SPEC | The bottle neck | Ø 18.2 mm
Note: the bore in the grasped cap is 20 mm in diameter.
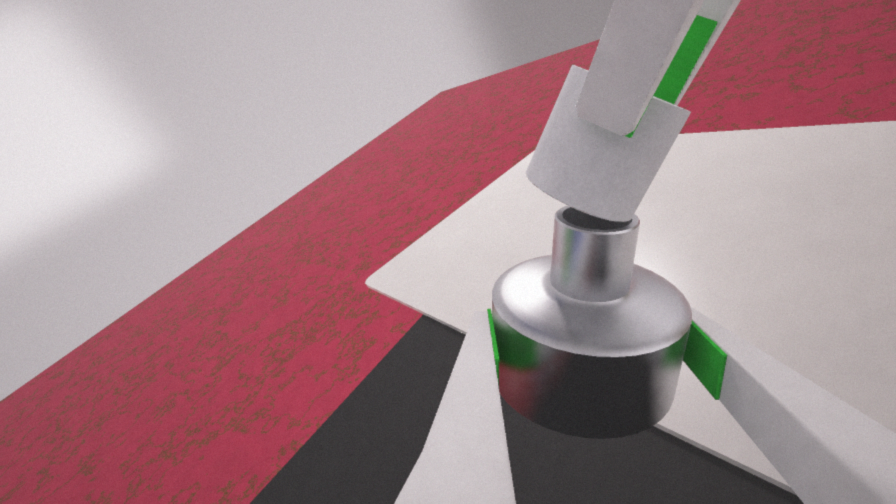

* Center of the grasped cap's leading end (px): [577, 194]
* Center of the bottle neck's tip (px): [596, 216]
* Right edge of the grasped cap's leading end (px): [631, 217]
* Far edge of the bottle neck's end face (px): [597, 202]
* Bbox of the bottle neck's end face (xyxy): [554, 201, 640, 232]
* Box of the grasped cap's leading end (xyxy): [525, 170, 631, 222]
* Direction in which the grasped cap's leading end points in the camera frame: [-0.33, 0.84, 0.42]
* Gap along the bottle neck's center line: 4.5 mm
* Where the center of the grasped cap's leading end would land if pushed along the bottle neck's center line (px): [575, 213]
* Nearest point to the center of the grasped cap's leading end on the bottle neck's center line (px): [598, 197]
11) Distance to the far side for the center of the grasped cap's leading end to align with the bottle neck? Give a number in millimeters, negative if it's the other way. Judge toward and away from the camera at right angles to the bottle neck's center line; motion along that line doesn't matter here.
-0.7
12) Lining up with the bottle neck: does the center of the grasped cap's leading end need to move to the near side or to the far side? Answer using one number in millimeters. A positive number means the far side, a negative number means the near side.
-0.7
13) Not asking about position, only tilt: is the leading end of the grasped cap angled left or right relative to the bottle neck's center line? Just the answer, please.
Left
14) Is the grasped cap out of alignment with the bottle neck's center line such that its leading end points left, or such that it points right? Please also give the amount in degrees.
Left, 20.2°
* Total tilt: 21.0°
